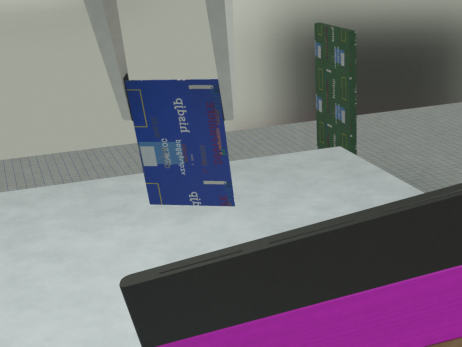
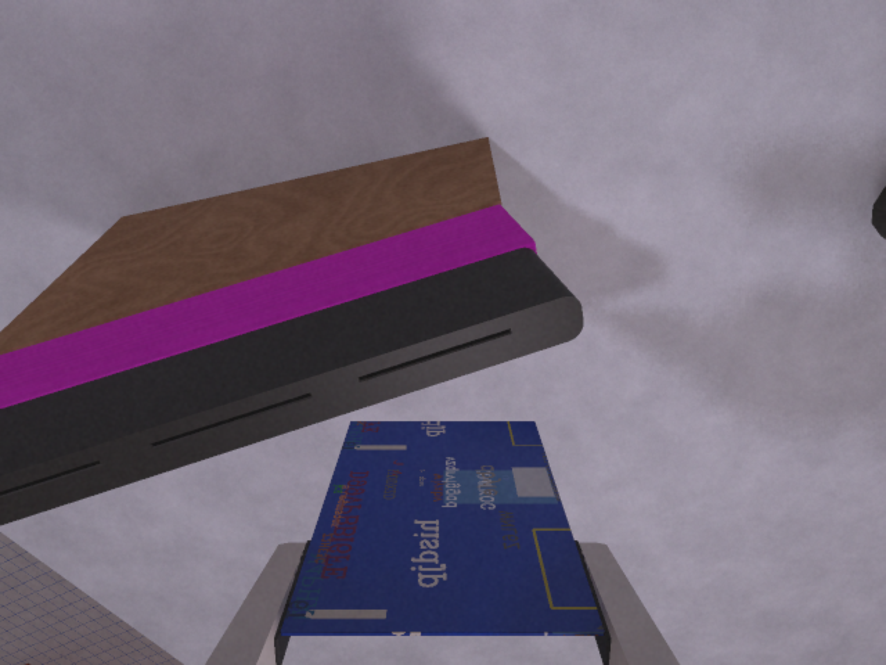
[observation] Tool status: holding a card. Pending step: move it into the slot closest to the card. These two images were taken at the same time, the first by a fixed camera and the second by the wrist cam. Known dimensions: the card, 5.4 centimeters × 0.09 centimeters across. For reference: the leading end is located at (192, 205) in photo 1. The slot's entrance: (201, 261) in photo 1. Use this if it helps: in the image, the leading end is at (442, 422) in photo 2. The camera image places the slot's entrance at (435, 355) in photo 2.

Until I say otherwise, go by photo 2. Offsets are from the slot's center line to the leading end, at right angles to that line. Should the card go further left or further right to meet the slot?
right

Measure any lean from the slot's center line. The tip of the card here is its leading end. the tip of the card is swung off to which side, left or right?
right

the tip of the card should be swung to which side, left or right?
left

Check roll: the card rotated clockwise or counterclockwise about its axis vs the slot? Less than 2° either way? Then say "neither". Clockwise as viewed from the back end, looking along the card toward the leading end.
clockwise

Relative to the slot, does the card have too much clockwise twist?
Yes.

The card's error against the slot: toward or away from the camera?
Toward

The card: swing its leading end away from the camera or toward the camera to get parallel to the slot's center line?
toward

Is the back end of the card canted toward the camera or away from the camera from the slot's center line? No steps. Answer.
toward
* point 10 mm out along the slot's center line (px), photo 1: (196, 247)
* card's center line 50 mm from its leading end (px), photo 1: (180, 135)
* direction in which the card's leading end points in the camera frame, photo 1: [0.11, 0.83, 0.54]
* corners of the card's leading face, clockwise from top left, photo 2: (355, 420), (530, 420), (529, 423), (355, 423)
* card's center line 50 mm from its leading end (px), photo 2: (442, 515)
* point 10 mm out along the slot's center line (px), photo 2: (442, 370)
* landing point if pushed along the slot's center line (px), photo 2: (417, 355)
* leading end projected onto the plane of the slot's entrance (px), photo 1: (210, 260)

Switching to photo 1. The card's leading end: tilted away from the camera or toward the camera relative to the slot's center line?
away

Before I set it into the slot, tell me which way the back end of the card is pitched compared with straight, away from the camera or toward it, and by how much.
Toward the camera by 18°

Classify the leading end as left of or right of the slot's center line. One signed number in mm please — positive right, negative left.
6

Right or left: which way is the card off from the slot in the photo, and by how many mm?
Right, 6 mm
